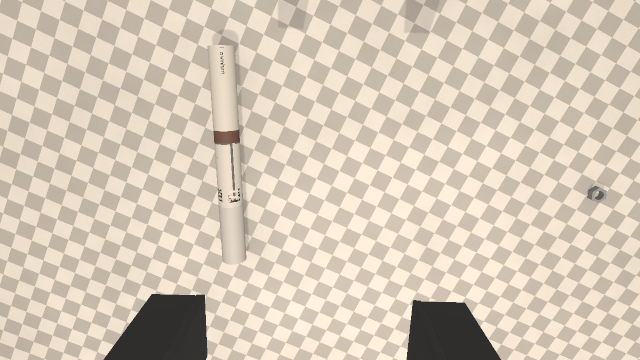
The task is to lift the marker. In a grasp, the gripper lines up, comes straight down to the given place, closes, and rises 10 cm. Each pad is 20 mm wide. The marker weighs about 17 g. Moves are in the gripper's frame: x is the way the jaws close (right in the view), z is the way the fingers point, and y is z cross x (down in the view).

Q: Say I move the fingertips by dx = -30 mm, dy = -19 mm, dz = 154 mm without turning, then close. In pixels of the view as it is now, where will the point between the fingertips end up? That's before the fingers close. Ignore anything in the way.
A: (266, 150)

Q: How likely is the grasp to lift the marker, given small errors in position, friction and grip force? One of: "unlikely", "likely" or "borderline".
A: unlikely

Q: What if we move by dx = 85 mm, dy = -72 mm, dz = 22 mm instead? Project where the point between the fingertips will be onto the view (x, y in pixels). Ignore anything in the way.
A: (610, 73)

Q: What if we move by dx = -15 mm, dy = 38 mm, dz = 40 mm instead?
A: (270, 346)

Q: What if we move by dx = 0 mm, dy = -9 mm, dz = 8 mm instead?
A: (309, 283)
